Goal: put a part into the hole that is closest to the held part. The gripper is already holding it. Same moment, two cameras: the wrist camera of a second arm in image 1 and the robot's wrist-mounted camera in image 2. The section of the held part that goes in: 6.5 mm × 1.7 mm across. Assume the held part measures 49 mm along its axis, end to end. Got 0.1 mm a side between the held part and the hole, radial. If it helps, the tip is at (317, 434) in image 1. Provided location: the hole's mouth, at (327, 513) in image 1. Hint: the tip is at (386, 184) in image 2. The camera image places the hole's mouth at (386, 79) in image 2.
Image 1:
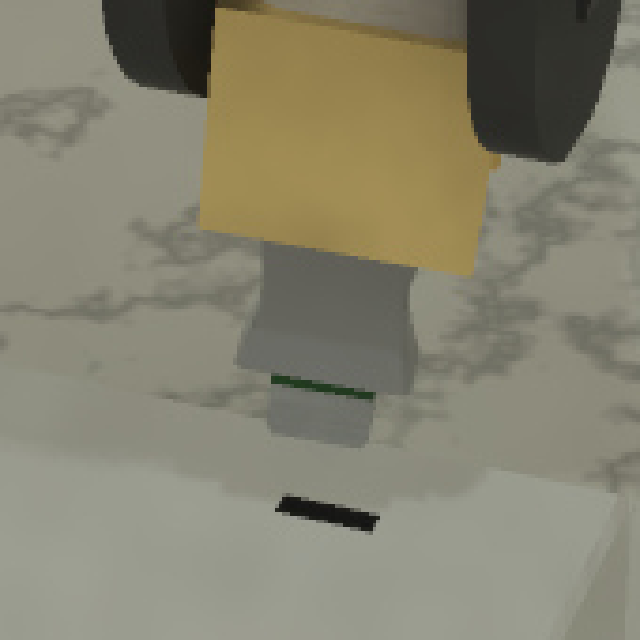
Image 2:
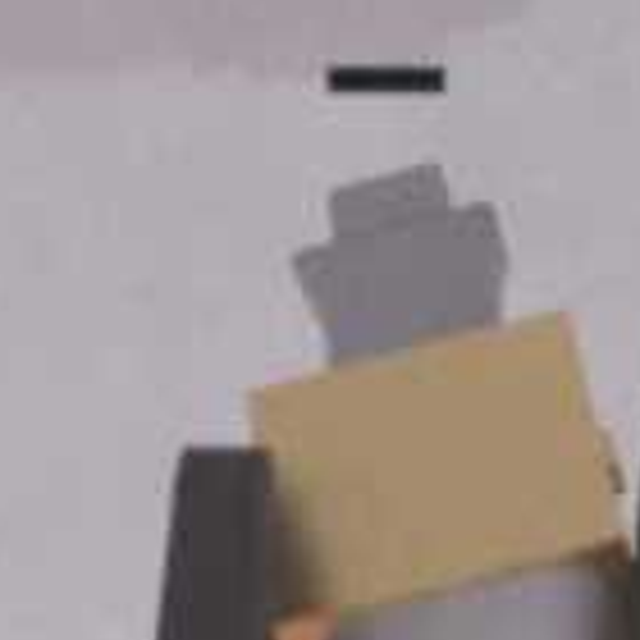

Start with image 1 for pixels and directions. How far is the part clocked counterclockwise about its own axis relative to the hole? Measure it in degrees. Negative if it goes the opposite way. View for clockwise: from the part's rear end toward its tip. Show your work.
Across its tip, its midline runs from (272, 426) to (362, 442)
Matched to the hole, that would run from (275, 420) to (360, 448)
So it's rolled about 13° counterclockwise
=> +13
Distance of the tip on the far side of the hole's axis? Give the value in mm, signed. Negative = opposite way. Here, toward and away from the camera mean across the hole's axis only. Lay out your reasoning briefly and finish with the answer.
Image 1: tip at (317, 434), hole at (327, 513)
Image 2: tip at (386, 184), hole at (386, 79)
Let g be the gap along the axis, d the offset away from image 1's camera, and s the offset to the right in image 1
s ≈ -0.5 mm
In image 1 it looks 5.0 mm out along the axis: 0.8 g + 0.6 d = 5.0
In image 2 it looks 5.7 mm out along the axis: 0.64 g - 0.7 d - 0.3 s = 5.7
Solving: g = 7.2 mm, d = -1.3 mm
=> -1.3
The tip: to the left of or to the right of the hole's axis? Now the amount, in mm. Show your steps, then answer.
Tip at (317, 434), hole at (327, 513)
Gap along the axis ≈ 7.2 mm
Pushed straight in, it lands at (321, 525)
Its miss has a component of 7.1 px left
Scale that way ≈ 15.24 px/mm
Offset = 7.1 / 15.24 = 0.5 mm
=> left, 0.5 mm
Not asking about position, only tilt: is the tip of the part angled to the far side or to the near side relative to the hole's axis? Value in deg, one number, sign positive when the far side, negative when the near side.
+3
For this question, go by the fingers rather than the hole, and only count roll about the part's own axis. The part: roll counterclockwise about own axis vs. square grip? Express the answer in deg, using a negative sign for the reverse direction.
+13
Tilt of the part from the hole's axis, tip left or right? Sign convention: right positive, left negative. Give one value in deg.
-7
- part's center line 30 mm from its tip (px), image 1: (370, 11)
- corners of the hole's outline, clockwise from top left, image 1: (285, 494), (381, 515), (371, 532), (274, 511)
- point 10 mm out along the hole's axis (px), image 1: (323, 386)
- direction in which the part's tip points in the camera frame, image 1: [-0.15, 0.67, 0.72]
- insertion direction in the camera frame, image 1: [-0.02, 0.71, 0.71]
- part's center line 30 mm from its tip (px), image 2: (468, 619)
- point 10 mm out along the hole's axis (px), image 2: (384, 201)
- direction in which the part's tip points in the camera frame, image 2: [-0.13, -0.75, 0.65]
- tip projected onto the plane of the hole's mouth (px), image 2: (386, 97)
